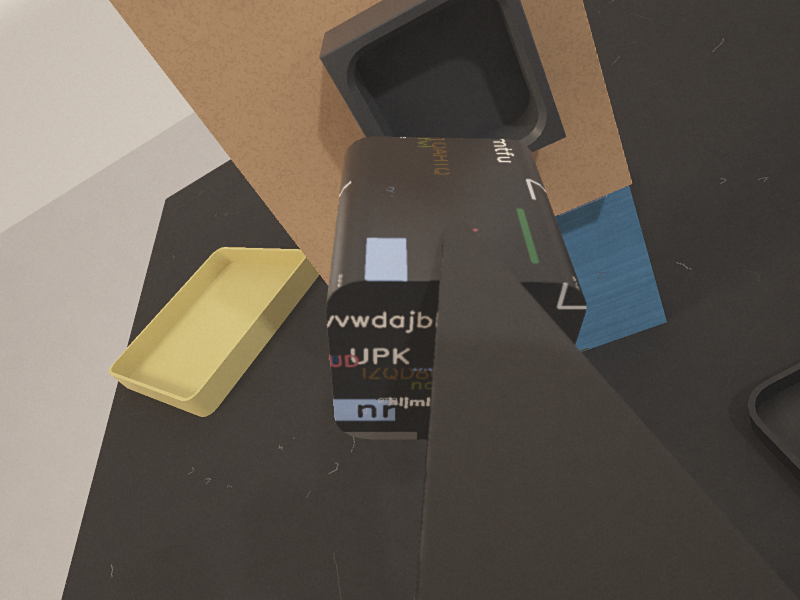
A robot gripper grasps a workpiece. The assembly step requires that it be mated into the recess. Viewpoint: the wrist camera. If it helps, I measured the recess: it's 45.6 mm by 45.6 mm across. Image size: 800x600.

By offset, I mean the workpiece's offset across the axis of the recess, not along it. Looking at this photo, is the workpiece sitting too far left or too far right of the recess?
It's sitting too far left.

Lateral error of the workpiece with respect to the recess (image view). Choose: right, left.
Left

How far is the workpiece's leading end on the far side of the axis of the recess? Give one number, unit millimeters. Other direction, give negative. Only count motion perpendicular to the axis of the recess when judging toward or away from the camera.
+10.0

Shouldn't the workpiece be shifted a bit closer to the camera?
Yes

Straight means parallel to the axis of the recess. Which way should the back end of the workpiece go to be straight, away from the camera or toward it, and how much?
Toward the camera, 2 degrees.

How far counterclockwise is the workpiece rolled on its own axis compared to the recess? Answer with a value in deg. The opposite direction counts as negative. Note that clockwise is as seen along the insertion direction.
-28
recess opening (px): (449, 99)
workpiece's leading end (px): (434, 220)
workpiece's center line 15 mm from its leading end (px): (438, 257)
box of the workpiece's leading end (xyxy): [341, 135, 539, 288]
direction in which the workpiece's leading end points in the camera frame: [-0.02, -0.68, 0.73]
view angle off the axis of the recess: 22°
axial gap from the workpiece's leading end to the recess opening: 46.5 mm
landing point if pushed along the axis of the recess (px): (423, 138)
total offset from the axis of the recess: 14.1 mm
